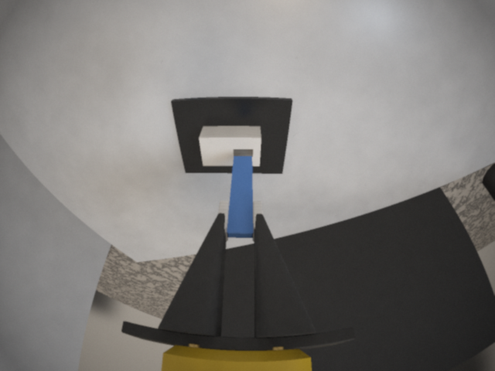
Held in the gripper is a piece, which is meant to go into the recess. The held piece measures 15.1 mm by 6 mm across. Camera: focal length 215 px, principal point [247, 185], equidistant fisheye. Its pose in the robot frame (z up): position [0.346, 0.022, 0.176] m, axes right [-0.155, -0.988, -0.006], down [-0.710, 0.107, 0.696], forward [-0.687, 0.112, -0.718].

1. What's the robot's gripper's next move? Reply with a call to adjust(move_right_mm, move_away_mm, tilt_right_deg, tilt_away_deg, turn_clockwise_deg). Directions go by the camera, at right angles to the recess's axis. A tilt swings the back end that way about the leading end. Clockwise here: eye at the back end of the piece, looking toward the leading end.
adjust(0.0, 0.6, 0, 0, 0)
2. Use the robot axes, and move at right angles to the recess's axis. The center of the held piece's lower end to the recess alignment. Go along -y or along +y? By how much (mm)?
0.1 mm +y
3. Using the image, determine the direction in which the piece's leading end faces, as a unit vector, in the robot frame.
[0.00, 0.00, -1.00]
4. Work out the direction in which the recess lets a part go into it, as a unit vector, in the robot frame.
[0.00, 0.00, -1.00]
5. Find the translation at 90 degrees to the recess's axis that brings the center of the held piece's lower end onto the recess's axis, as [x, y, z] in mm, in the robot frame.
[-0.6, 0.1, 0.0]
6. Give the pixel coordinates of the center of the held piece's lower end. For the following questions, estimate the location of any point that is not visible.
[243, 158]
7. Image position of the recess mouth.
[243, 153]
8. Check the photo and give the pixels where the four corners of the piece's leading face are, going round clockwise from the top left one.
[234, 156], [251, 156], [251, 161], [234, 160]
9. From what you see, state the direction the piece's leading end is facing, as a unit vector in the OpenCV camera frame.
[0.01, -0.69, 0.72]
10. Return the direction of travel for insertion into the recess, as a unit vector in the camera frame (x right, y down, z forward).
[0.01, -0.70, 0.72]
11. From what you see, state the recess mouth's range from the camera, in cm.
18.5 cm
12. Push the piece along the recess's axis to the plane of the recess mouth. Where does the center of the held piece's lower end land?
[243, 152]
